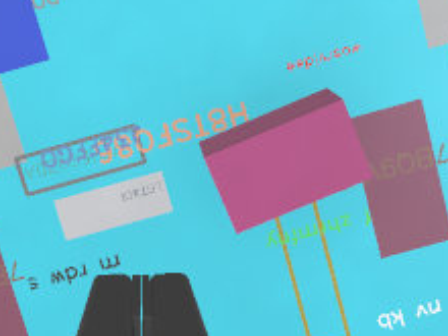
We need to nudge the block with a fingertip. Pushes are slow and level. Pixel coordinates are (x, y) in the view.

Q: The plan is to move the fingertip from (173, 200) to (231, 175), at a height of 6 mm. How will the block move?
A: It slides along with almost no turn.
